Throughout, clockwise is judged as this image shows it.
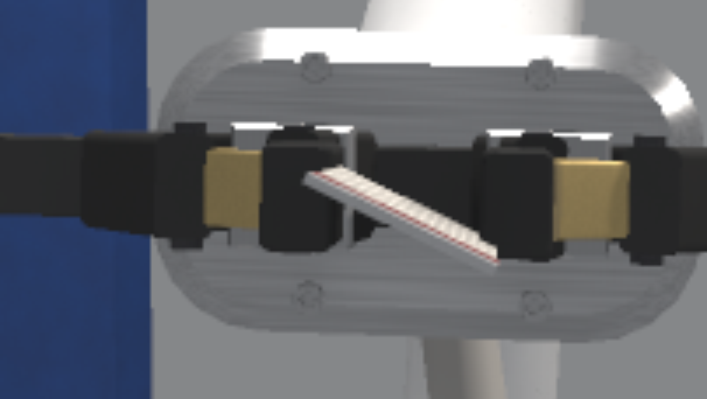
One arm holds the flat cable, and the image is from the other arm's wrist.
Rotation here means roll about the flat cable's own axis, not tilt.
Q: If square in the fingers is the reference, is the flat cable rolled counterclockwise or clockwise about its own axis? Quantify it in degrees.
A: clockwise, 24°
